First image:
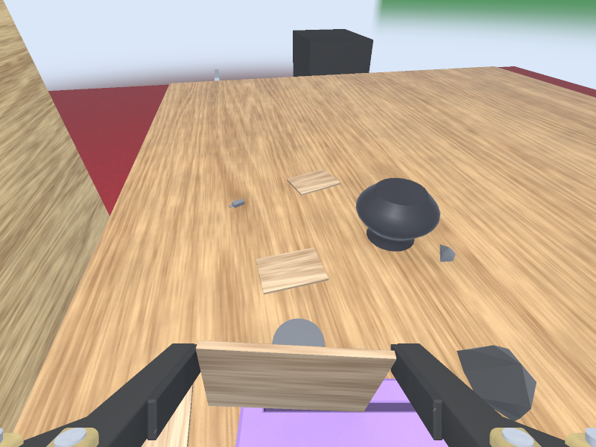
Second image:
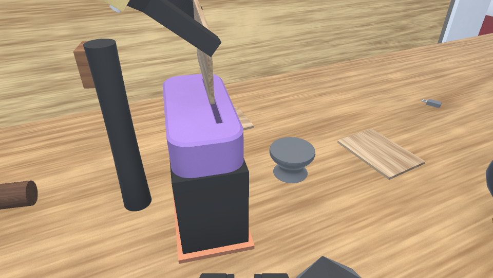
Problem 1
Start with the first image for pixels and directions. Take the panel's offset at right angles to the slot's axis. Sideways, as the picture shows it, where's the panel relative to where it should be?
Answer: Too far left

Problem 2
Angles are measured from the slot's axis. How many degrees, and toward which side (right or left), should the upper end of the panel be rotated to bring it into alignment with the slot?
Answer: 6° to the left

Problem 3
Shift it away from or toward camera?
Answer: Away

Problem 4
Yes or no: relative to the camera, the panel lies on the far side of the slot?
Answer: No

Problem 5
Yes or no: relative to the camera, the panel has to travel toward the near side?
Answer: No
